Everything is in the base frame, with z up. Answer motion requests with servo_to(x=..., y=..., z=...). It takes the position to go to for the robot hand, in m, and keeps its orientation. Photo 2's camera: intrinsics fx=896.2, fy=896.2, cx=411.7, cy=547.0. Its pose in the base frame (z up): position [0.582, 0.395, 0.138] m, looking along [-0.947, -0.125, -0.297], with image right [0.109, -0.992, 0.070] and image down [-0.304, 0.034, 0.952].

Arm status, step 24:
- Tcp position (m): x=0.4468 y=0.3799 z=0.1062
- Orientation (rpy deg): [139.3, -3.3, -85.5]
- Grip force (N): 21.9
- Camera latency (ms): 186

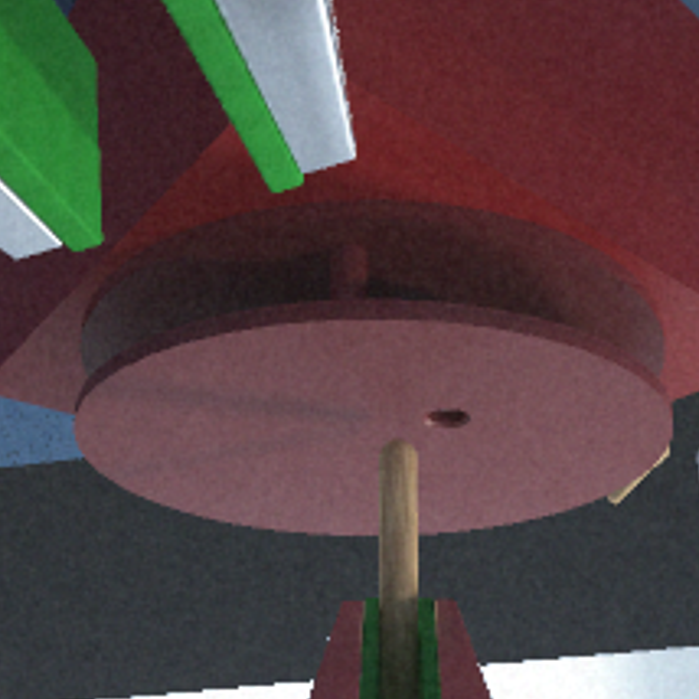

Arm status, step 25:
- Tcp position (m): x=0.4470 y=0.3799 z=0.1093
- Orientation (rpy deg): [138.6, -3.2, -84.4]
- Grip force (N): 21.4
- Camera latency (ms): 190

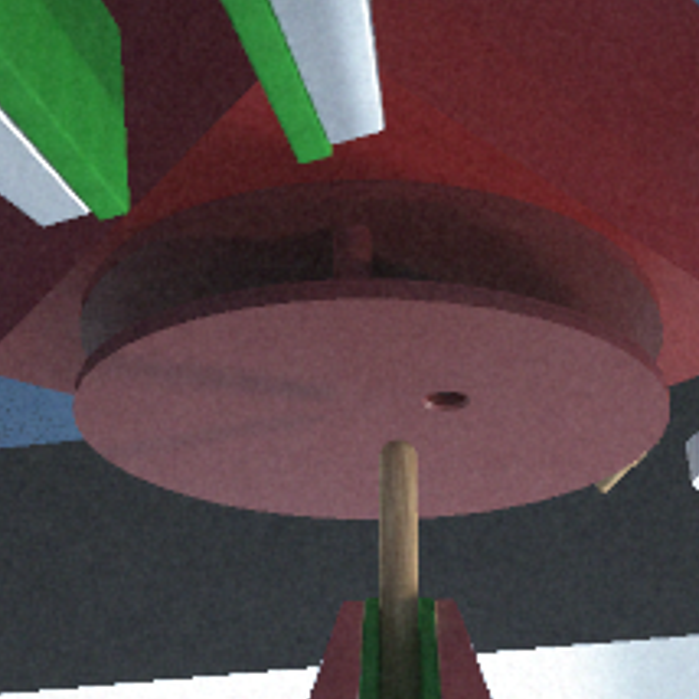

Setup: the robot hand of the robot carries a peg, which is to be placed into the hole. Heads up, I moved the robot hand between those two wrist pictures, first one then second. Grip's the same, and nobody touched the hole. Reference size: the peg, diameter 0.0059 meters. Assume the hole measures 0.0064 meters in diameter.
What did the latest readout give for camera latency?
190 ms

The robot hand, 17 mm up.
servo_to(x=0.4470, y=0.3799, z=0.1263)

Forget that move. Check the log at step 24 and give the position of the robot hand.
x=0.4468 y=0.3799 z=0.1062
